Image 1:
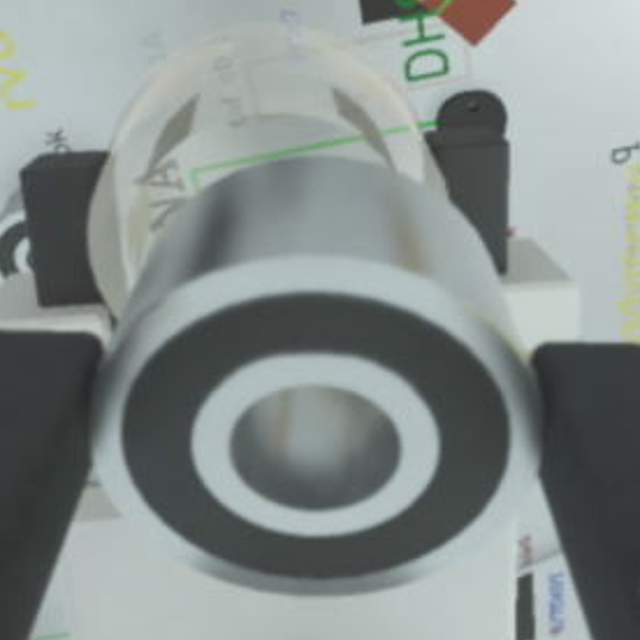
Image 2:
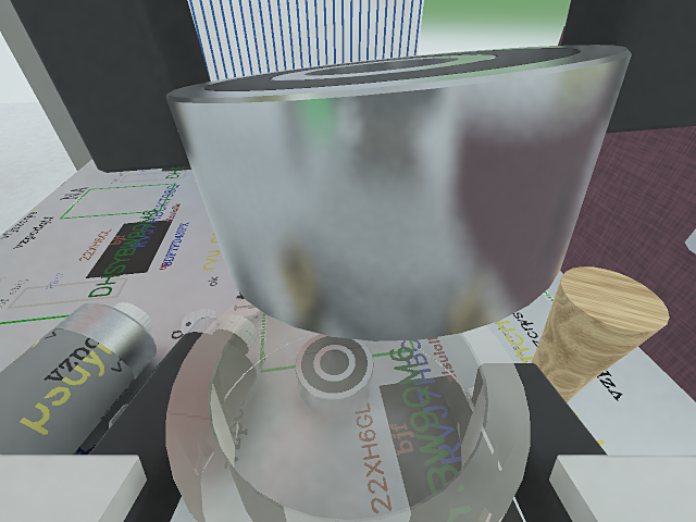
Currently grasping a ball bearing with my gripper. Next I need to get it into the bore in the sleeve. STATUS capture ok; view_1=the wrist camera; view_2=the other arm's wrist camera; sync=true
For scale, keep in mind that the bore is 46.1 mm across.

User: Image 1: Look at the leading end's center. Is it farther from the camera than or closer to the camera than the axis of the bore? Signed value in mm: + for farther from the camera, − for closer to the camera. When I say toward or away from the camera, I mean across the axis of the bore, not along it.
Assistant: -5

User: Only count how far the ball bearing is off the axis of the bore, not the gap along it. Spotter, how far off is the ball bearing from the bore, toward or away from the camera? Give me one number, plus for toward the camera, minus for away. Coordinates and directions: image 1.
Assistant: +5 mm
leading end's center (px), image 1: (317, 318)
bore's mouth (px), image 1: (273, 247)
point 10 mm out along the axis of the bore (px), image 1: (274, 283)
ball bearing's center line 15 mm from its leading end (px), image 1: (315, 409)
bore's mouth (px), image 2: (348, 361)
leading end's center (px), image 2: (384, 224)
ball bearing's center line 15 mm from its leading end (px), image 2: (380, 116)
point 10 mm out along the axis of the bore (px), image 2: (348, 319)
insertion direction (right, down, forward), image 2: [0.00, 0.84, 0.54]
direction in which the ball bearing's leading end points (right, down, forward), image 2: [0.09, 0.83, 0.55]
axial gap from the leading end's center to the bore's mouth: 25 mm
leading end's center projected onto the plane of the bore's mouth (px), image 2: (376, 342)
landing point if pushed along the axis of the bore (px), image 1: (305, 219)

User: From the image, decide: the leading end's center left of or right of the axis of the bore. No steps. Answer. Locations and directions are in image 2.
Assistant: right
